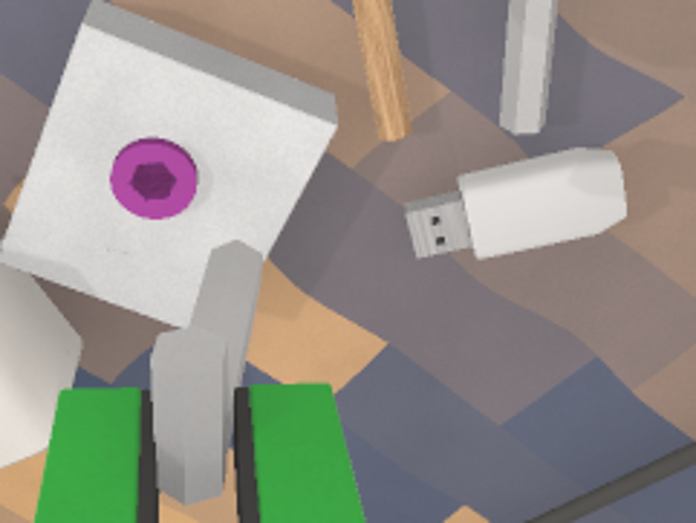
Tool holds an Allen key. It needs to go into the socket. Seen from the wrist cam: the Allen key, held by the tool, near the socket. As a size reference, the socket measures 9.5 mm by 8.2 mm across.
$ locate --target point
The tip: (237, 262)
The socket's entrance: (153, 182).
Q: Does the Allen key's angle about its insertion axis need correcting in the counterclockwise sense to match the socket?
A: No.
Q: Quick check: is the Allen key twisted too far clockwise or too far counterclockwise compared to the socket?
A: counterclockwise
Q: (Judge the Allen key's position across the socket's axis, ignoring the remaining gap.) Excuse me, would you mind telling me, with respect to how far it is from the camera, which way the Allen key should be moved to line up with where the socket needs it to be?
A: Farther from the camera
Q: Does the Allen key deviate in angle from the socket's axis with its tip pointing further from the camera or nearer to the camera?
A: Further
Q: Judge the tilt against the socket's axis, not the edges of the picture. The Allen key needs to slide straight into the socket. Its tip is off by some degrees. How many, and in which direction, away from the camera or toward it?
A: 1.8 degrees, away from the camera.
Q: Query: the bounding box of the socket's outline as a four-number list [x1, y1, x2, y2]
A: [131, 163, 175, 200]
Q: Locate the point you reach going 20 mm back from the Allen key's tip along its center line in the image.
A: (217, 341)
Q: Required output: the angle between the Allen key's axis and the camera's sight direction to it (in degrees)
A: 32.8
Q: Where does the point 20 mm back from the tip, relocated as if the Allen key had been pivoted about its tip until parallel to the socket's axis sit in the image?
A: (232, 347)
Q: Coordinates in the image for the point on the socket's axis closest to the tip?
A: (123, 324)
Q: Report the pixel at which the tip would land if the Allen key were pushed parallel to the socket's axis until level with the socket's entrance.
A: (244, 126)
